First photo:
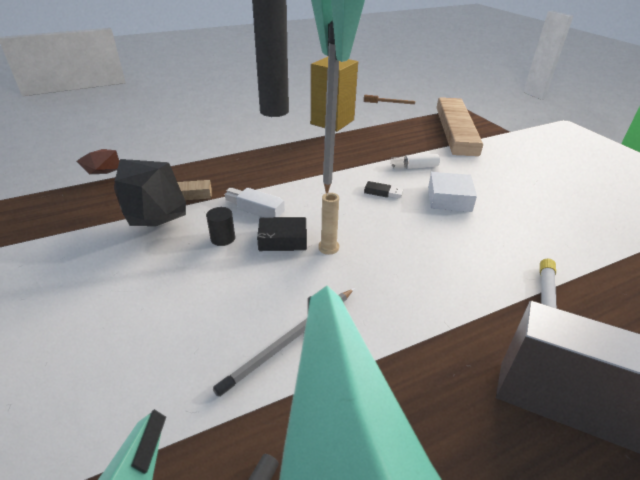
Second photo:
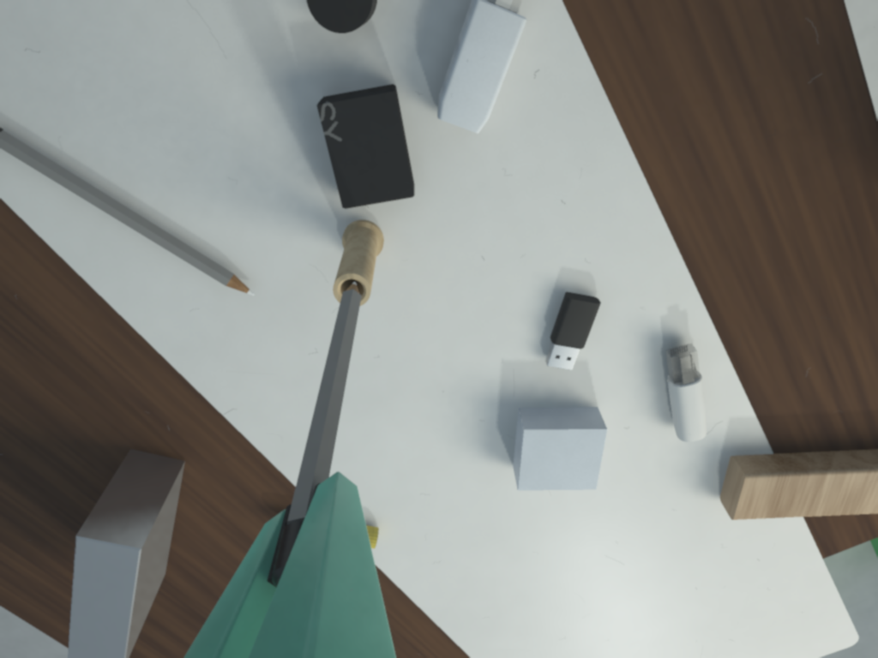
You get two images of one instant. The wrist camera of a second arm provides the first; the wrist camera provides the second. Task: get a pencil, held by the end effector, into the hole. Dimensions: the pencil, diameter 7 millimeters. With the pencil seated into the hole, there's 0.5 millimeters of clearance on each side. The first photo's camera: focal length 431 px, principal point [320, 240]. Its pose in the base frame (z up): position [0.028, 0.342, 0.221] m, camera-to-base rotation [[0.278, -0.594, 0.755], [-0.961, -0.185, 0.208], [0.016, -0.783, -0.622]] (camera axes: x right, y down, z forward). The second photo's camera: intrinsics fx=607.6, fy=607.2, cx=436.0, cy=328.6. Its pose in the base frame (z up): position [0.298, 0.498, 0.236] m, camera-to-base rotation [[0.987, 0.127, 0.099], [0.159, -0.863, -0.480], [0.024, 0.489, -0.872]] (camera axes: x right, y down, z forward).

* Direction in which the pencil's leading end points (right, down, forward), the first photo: [-0.03, 0.78, 0.62]
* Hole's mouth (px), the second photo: [351, 290]
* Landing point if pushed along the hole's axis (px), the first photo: [326, 195]
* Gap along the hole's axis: 0 mm
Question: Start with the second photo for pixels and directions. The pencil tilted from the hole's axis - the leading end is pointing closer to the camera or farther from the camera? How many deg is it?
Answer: 1 degree closer
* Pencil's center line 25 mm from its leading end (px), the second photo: [346, 319]
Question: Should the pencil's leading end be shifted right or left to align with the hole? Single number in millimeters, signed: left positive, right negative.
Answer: 0
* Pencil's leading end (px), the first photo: [326, 195]
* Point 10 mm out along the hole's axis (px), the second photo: [348, 304]
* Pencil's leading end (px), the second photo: [354, 282]
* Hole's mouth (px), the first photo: [330, 197]
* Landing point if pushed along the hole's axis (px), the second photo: [354, 282]
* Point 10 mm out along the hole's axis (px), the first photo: [331, 185]
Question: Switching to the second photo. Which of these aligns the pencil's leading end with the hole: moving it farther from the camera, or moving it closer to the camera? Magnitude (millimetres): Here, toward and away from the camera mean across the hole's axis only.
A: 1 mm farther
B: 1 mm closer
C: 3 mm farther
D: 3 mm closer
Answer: C
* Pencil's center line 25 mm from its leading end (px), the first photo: [328, 165]
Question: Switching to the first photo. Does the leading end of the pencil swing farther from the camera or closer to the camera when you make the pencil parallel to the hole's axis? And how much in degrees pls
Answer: 0 degrees
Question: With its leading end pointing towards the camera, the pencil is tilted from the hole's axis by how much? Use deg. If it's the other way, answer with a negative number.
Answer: 0
